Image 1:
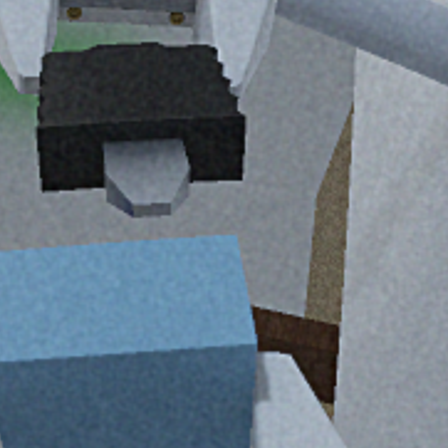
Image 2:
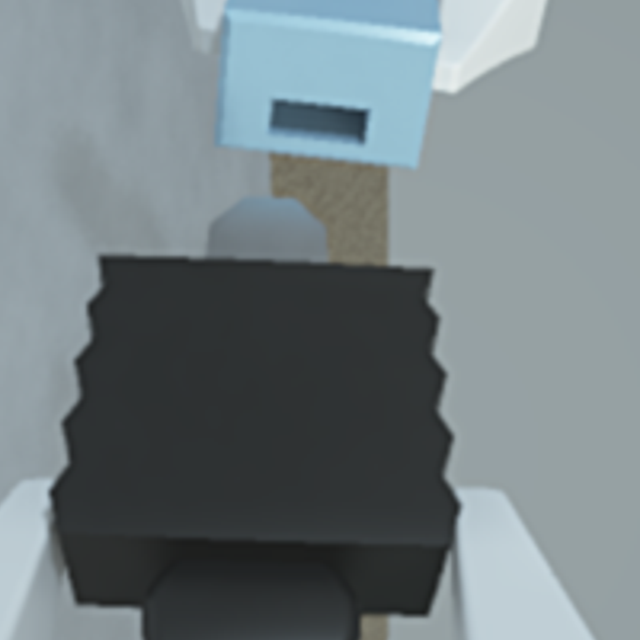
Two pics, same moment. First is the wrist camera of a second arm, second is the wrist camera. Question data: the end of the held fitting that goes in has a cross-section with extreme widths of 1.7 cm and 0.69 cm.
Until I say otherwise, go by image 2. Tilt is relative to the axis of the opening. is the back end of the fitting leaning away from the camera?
yes

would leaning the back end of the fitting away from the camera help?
no

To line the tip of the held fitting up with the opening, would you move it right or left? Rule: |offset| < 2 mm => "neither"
Right

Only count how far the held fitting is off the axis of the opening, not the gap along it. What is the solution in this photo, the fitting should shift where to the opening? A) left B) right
B

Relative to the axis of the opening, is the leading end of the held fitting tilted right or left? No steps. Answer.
Left
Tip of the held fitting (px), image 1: [152, 210]
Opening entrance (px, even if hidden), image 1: [123, 324]
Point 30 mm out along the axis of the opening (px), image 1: [120, 214]
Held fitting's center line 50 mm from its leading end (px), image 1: [133, 100]
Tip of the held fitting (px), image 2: [269, 205]
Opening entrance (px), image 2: [318, 122]
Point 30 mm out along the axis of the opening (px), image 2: [310, 212]
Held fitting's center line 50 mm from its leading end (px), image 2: [257, 459]
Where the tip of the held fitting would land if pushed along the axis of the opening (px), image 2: [283, 115]
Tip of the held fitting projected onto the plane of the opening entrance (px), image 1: [160, 320]
